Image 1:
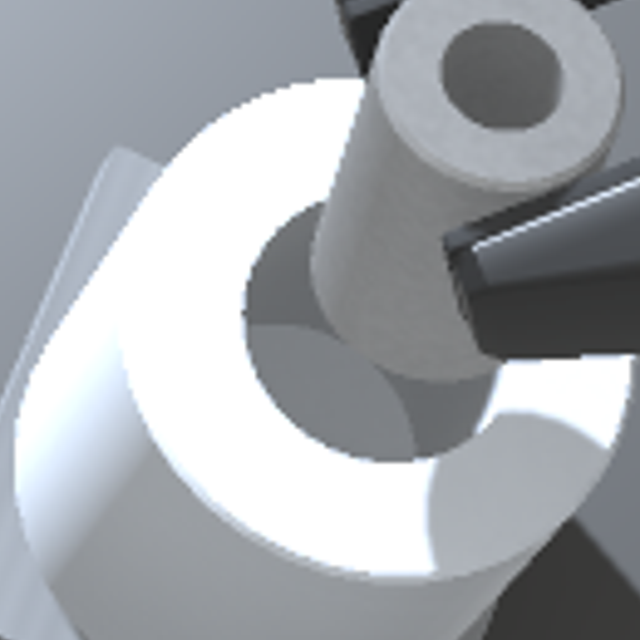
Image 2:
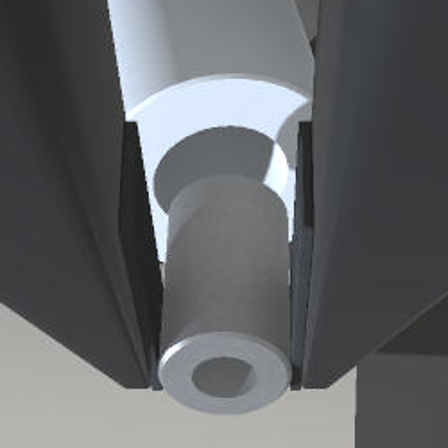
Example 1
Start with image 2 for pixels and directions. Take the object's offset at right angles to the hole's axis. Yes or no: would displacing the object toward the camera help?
No
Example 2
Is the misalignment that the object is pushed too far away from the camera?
No
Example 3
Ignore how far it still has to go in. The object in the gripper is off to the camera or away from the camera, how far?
To the camera, 1 mm.
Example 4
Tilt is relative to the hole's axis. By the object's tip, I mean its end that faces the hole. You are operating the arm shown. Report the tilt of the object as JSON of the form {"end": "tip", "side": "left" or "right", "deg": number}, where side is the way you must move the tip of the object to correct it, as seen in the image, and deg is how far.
{"end": "tip", "side": "left", "deg": 10}
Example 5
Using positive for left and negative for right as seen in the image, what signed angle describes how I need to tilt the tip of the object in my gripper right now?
10°
